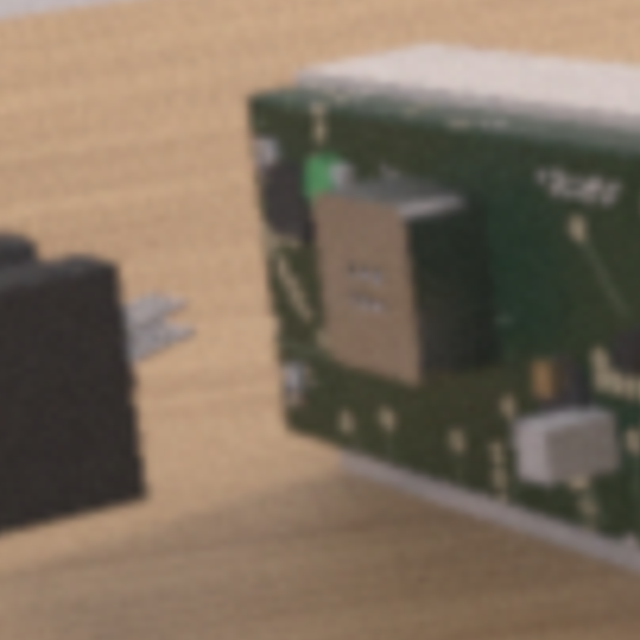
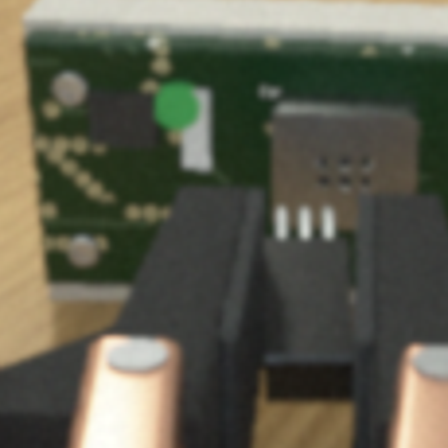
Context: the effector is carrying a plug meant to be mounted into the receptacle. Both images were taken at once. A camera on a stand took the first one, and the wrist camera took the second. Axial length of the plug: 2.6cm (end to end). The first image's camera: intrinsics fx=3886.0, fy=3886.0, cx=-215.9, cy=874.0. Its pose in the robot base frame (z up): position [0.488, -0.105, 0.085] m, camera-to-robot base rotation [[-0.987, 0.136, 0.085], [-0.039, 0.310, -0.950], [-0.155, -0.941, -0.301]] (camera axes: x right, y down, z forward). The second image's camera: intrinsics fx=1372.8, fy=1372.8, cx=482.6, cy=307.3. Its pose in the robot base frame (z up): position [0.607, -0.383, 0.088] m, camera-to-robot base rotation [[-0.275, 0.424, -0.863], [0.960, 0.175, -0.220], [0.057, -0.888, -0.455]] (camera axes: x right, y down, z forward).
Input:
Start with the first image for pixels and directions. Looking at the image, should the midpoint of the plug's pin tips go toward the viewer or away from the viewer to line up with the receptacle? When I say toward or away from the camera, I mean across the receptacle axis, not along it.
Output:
Toward
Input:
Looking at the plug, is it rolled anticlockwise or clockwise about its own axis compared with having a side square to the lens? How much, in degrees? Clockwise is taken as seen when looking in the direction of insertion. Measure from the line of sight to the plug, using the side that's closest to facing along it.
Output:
Unclear from this view: probably between 23° clockwise and 18° anticlockwise. A closer look or another angle would help.
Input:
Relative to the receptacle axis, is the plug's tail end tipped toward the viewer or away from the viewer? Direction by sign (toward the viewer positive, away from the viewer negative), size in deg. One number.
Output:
1
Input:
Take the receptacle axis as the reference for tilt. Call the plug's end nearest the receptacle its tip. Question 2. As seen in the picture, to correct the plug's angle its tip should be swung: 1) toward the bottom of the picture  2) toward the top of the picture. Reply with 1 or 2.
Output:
1
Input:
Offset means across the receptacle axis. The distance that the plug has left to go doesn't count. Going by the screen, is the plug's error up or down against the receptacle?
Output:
The error is up on the screen.
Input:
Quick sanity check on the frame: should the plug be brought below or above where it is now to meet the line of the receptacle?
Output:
Below
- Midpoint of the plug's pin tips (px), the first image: (174, 313)
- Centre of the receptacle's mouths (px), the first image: (365, 286)
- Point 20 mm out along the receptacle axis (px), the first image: (150, 333)
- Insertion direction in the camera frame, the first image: [0.94, -0.23, 0.25]
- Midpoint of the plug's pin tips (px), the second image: (304, 221)
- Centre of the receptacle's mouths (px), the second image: (344, 172)
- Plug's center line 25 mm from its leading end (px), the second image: (309, 372)
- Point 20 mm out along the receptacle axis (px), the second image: (341, 241)
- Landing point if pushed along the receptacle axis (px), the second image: (310, 168)
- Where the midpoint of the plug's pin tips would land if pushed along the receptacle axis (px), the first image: (344, 276)
